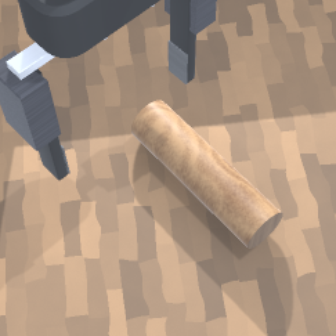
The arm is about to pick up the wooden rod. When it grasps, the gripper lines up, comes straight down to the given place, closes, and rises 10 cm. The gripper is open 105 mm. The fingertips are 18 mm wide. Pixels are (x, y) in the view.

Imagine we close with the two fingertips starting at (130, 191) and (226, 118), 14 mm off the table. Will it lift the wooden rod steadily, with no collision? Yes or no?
Yes
